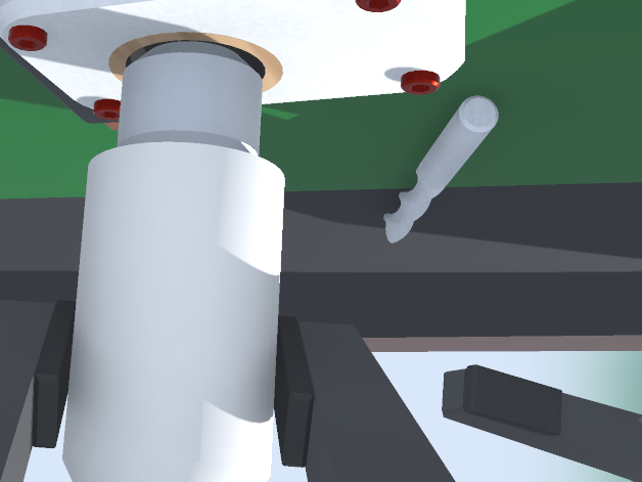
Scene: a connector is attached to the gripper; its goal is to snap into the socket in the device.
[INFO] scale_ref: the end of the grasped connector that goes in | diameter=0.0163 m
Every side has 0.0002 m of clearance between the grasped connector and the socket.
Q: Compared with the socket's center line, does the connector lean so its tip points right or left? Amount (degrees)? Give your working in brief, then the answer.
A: Tip at (193,61)
30 mm back along its center line: (176,312)
If it were straight, that would be at (176,312)
The difference has a component of 0.2 px left
At about 8.99 px/mm, that's 0.2 / 8.99 = 0.0 mm
Its back end leans asin(0.0 / 30) = 0° that way
Final answer: 0°

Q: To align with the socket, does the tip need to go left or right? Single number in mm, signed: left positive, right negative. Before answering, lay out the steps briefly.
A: Tip at (193,61), socket at (195,69)
Gap along the axis ≈ 0.2 mm
Pushed straight in, it lands at (193,60)
Its miss has a component of 2.1 px left
Scale that way ≈ 8.46 px/mm
Offset = 2.1 / 8.46 = 0.2 mm
Final answer: -0.2

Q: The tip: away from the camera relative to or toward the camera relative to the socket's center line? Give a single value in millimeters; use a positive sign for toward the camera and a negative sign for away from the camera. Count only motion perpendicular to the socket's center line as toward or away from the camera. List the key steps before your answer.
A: Tip at (193,61), socket at (195,69)
Gap along the axis ≈ 0.2 mm
Pushed straight in, it lands at (193,60)
Its miss has a component of 8.6 px toward the camera
Scale that way ≈ 3.37 px/mm
Offset = 8.6 / 3.37 = 2.6 mm
Final answer: 2.6

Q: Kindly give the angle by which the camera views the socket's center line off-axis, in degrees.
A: 67°

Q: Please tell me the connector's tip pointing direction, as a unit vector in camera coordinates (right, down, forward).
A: [0.08, -0.97, 0.24]

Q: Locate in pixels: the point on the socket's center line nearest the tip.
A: (195,70)
